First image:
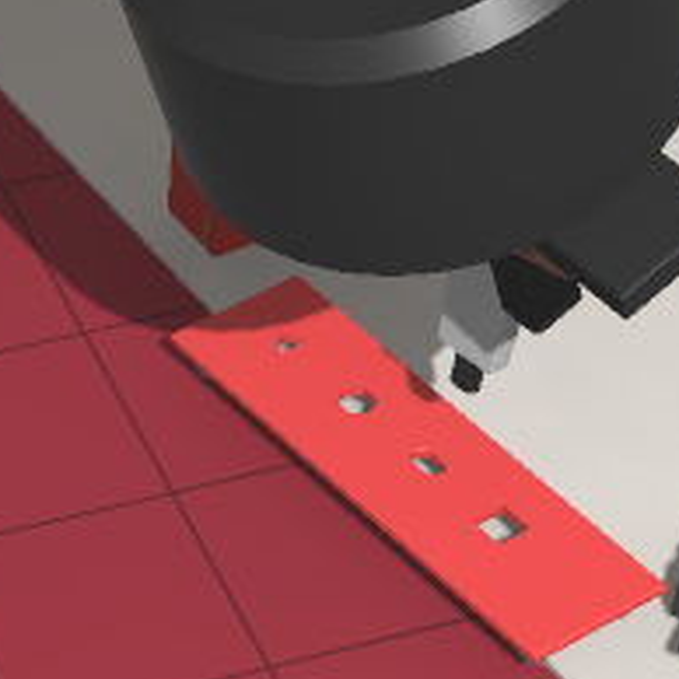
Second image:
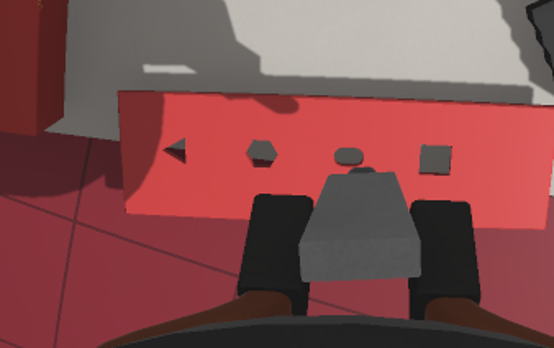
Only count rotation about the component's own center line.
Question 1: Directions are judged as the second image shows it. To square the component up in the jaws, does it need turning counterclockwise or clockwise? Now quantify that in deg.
5° clockwise
